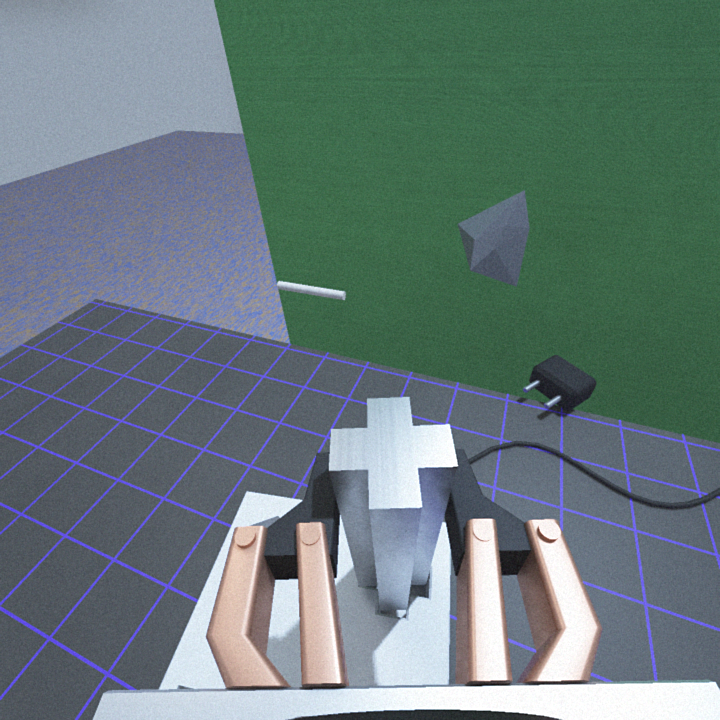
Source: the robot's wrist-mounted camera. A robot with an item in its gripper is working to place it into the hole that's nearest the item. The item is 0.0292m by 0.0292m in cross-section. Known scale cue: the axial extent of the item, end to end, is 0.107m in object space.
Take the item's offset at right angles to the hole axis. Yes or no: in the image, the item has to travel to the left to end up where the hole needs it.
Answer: No
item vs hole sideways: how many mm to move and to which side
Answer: 2.0 mm, right
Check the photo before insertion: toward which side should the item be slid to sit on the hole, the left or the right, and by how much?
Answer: The right, 2.0 mm
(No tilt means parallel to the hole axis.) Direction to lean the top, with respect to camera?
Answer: Away from the camera.
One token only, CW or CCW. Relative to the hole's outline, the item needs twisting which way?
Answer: CW
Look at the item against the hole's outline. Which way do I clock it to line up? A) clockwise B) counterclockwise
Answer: A
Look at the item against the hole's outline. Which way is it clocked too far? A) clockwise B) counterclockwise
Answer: B
